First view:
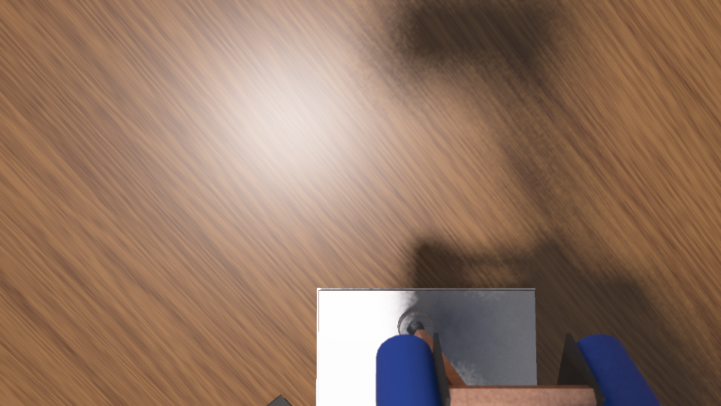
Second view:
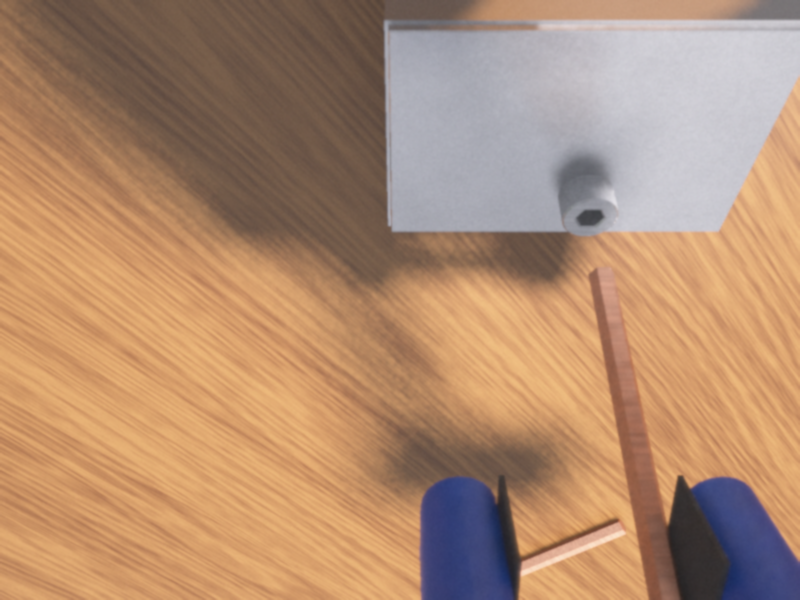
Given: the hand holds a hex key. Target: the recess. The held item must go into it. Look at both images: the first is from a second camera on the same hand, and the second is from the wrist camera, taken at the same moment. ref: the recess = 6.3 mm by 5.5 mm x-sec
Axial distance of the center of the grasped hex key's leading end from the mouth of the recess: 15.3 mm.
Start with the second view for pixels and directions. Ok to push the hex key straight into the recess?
Yes. It's lined up and straight, so guide it straight in.
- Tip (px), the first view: (421, 337)
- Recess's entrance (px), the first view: (416, 329)
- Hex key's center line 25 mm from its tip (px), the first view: (430, 352)
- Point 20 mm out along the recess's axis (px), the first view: (422, 339)
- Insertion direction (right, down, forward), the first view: [0.00, 0.07, 1.00]
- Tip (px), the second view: (600, 273)
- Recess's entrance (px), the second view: (590, 219)
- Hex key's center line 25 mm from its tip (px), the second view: (621, 375)
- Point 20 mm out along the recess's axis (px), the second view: (604, 291)
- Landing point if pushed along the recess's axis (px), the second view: (590, 218)
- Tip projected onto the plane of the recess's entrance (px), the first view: (416, 329)
